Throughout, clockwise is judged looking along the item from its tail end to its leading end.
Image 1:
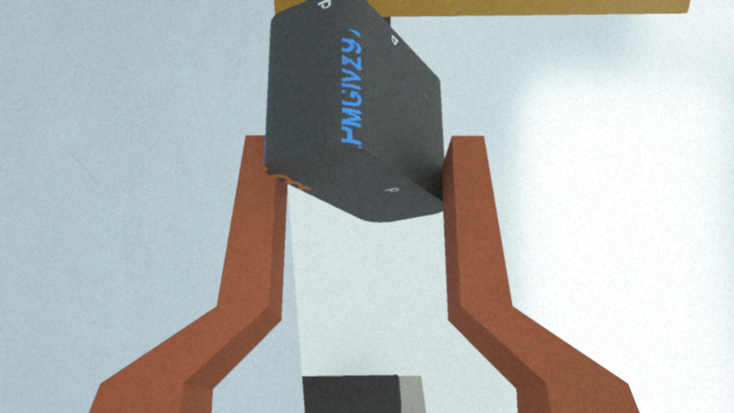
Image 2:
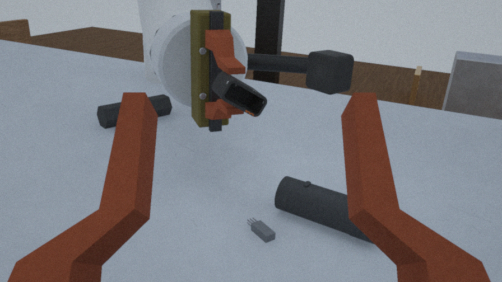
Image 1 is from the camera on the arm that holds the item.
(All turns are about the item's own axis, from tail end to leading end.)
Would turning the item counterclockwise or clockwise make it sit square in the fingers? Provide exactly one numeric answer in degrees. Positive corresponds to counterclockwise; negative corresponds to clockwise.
-31
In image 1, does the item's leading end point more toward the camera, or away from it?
Away
